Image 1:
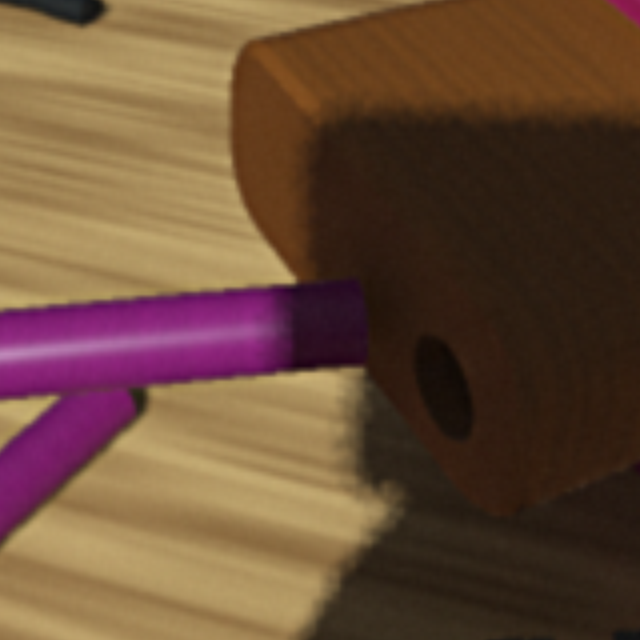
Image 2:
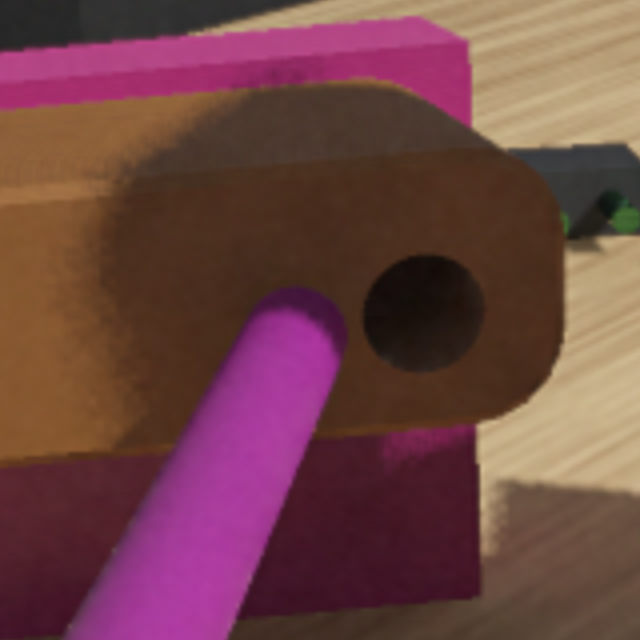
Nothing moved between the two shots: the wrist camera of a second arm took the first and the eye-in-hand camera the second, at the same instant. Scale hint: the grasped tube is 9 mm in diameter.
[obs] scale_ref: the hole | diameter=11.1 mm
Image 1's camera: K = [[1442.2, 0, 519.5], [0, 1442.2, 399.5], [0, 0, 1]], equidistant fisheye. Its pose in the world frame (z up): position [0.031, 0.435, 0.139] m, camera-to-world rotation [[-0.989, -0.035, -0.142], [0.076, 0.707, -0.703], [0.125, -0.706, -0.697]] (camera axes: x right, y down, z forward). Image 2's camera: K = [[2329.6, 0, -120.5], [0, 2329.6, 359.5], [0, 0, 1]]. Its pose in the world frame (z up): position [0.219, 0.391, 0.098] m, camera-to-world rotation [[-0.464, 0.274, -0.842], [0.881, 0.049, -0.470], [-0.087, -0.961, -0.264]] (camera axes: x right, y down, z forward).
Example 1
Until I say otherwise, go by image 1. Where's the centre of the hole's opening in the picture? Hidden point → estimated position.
(442, 388)

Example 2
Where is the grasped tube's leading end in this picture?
(359, 322)

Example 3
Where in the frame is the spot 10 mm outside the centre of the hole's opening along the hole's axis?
(351, 421)

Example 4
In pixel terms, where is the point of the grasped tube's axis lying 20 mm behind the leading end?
(160, 340)

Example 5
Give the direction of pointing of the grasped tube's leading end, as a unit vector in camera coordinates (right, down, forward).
[0.96, -0.10, 0.26]

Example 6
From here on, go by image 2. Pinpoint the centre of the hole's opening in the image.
(423, 314)

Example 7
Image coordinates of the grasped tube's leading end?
(296, 335)

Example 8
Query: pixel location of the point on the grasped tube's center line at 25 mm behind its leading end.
(254, 421)

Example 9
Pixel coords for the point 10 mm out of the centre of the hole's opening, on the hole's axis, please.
(452, 342)

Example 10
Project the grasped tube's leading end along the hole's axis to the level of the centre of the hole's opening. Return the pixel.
(291, 328)

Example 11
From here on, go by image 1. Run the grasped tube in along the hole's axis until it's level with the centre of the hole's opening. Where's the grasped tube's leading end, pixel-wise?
(381, 315)

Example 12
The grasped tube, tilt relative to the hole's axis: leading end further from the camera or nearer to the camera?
Nearer

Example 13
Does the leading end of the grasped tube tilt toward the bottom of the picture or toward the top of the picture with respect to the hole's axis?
Down

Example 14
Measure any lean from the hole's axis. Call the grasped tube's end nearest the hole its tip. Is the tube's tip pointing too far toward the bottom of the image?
Yes

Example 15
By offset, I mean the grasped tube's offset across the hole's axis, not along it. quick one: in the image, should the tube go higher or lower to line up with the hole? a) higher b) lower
b

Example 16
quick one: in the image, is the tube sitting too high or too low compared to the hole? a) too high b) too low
a

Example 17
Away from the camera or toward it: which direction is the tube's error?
Away from the camera.

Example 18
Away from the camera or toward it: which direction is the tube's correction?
Toward the camera.
